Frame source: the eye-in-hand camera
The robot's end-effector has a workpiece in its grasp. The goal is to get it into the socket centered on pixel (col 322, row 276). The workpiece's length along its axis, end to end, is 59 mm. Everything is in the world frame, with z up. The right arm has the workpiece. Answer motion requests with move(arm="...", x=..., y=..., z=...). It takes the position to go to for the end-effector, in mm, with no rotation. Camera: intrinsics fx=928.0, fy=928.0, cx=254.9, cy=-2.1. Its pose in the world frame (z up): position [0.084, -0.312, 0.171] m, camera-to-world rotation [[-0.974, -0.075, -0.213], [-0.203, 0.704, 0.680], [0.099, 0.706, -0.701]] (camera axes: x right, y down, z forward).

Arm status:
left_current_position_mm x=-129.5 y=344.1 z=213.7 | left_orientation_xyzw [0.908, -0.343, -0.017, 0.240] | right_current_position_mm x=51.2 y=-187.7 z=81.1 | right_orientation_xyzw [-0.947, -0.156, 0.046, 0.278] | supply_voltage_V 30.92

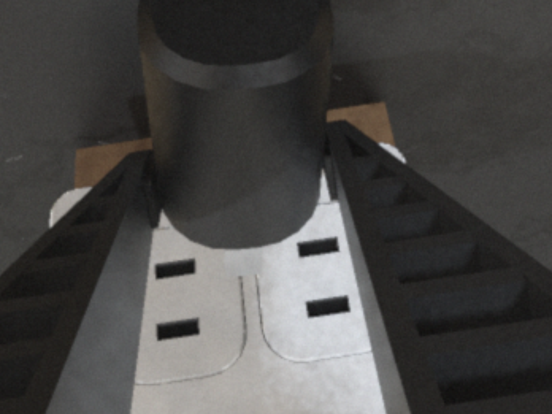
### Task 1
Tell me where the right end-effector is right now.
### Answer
x=51.2 y=-187.7 z=81.1

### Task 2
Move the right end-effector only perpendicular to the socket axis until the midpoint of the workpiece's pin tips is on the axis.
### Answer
move(arm="right", x=38.4, y=-192.1, z=78.3)

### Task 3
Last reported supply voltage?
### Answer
30.92 V
